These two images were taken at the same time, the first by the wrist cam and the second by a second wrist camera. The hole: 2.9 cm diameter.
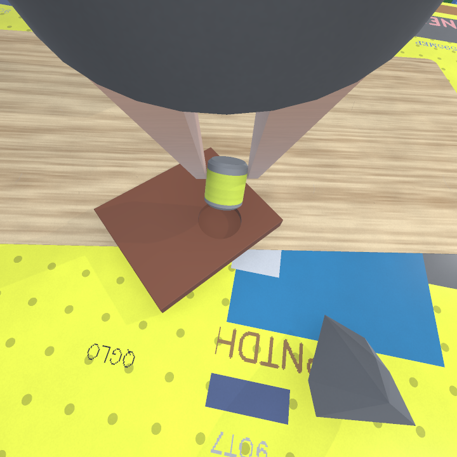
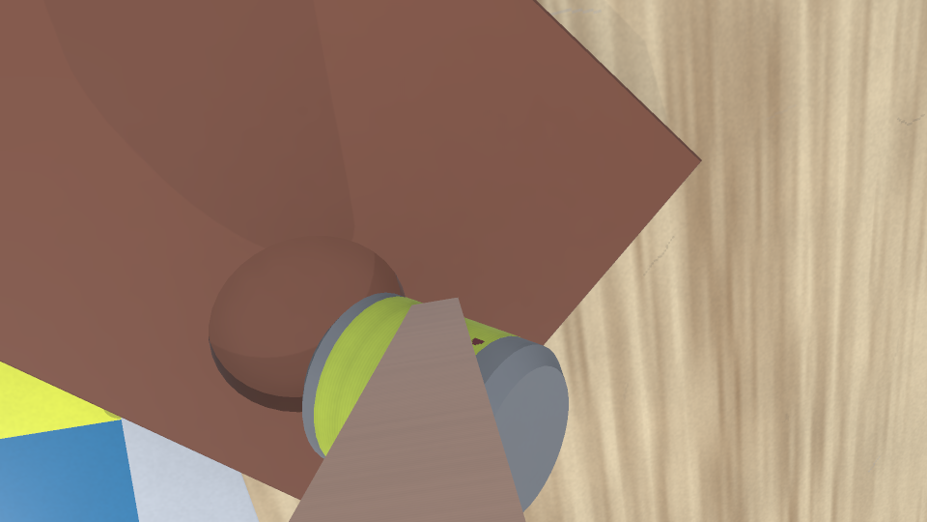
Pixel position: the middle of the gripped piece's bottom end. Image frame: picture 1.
(222, 203)
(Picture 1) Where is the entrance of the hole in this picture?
(219, 219)
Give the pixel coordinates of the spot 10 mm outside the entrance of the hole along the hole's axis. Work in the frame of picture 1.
(220, 211)
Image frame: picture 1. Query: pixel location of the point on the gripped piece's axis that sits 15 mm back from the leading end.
(226, 180)
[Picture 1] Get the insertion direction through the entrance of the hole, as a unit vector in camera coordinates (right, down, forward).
[-0.06, 0.46, 0.89]
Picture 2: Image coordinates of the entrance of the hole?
(311, 327)
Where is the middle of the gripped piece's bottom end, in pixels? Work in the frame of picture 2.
(356, 373)
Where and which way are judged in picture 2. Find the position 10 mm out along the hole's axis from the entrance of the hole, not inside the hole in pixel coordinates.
(323, 362)
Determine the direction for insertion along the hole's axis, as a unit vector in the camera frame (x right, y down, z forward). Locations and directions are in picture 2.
[-0.31, -0.41, 0.86]
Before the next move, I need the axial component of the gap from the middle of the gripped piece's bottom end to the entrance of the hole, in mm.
13.2
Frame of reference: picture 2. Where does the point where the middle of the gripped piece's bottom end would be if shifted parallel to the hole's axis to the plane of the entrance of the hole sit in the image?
(338, 327)
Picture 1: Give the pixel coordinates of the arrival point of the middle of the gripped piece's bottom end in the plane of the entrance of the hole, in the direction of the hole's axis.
(221, 214)
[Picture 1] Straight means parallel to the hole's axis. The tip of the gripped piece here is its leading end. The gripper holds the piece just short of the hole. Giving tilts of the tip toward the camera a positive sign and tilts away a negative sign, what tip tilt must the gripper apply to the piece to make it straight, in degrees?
-35°
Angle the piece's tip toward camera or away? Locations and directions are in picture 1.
away
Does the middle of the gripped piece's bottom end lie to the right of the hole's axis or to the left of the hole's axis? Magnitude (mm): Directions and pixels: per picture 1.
1.0 mm right
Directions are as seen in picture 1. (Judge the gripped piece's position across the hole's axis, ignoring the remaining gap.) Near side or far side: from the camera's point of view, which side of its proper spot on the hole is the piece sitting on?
Far side
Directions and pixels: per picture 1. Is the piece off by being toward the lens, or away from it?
Away from the lens, 3.8 mm.
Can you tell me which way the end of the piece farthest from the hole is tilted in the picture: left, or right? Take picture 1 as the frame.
Right
